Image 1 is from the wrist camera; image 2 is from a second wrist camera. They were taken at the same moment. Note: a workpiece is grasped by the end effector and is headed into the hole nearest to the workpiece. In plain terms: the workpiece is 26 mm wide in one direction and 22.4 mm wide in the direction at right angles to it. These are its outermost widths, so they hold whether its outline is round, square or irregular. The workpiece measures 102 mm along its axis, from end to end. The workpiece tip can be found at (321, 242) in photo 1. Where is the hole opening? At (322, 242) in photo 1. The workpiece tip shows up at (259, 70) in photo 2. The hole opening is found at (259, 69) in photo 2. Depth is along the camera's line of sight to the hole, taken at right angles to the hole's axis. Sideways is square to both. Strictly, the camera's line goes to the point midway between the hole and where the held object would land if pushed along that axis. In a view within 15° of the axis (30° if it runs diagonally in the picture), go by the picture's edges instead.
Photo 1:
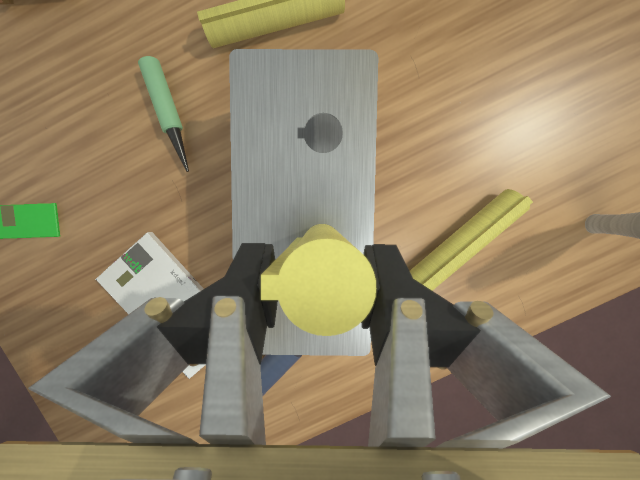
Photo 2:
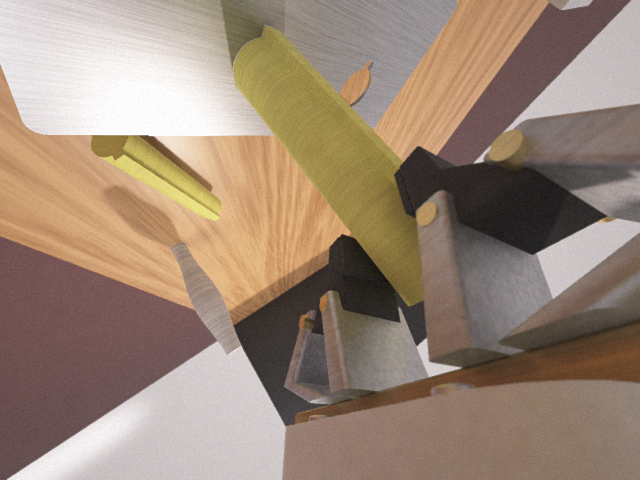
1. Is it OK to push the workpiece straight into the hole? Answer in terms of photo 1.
Yes. It's lined up and straight, so guide it straight in.
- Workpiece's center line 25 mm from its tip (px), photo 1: (322, 247)
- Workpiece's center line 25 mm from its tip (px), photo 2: (294, 110)
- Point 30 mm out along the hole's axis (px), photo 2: (301, 119)
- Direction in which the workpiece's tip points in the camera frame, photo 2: [-0.57, -0.78, 0.27]
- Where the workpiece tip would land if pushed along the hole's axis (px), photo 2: (259, 69)
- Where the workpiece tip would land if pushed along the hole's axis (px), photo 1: (321, 242)
